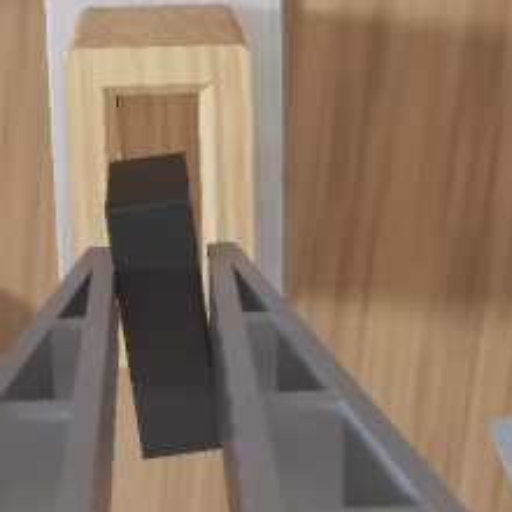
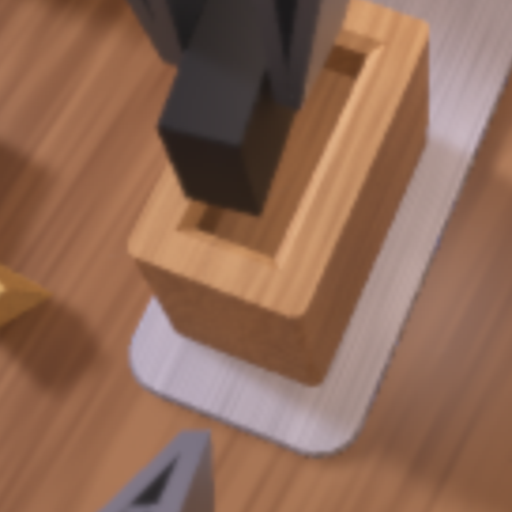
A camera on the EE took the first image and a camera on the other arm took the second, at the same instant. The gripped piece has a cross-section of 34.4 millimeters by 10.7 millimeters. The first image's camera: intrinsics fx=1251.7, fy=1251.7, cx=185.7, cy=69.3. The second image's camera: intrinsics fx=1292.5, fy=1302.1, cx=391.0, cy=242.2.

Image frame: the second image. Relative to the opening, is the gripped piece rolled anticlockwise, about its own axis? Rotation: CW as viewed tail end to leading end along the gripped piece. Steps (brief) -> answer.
Across its leading end, its midline runs from (225, 89) to (298, 107)
Matched to the opening, that would run from (227, 86) to (297, 111)
So it's rolled about 6° anticlockwise
Answer: Yes

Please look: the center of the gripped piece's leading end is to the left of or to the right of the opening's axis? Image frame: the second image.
Left

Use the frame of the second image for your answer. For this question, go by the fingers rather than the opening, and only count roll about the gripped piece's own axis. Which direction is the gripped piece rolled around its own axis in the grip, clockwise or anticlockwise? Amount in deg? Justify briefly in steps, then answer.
Across its leading end, its midline runs from (225, 89) to (298, 107)
Square in the fingers, that would run from (227, 86) to (297, 111)
So it's rolled about 6° anticlockwise
Answer: Anticlockwise, 6°

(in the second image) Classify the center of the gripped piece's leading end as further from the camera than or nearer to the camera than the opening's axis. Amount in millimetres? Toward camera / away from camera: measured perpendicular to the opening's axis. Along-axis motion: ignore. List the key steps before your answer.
The second image: leading end at (262, 98), opening at (283, 134)
The first image: leading end at (163, 269), opening at (161, 210)
Let g be the gap along the axis, d the offset away from the second image's camera, and s the offset to the right in the second image
s ≈ -1.8 mm
In the second image it looks 5.4 mm out along the axis: 0.45 g + 0.89 d + 0.01 s = 5.4
In the first image it looks 8.4 mm out along the axis: 0.32 g - 0.77 d - 0.55 s = 8.4
Solving: g = 17.1 mm, d = -2.5 mm
Answer: Nearer, 2.5 mm
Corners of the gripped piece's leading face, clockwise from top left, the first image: (109, 161), (184, 151), (215, 373), (143, 383)
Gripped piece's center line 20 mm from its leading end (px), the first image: (165, 327)
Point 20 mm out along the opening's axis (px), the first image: (163, 256)
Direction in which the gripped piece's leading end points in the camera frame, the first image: [-0.03, -0.21, 0.98]
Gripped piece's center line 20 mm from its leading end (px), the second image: (244, 23)
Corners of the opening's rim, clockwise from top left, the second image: (292, 22), (368, 49), (273, 254), (193, 223)
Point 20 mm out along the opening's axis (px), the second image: (269, 69)
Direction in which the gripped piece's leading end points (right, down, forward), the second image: [0.02, 0.37, 0.93]
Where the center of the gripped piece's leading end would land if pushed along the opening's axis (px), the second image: (274, 151)
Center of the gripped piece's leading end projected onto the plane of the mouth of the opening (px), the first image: (162, 229)
